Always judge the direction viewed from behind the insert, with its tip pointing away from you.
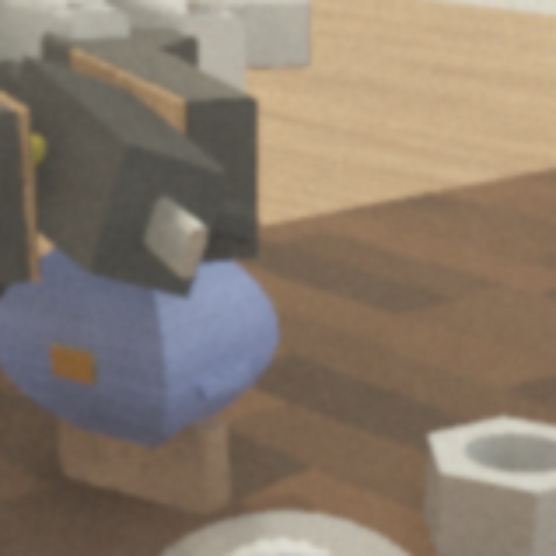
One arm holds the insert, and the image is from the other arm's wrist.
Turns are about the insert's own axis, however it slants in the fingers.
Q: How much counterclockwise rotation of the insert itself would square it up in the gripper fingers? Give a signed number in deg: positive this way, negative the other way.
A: -19
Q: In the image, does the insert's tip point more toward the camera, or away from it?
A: Toward
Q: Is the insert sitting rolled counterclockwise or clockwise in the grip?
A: Counterclockwise
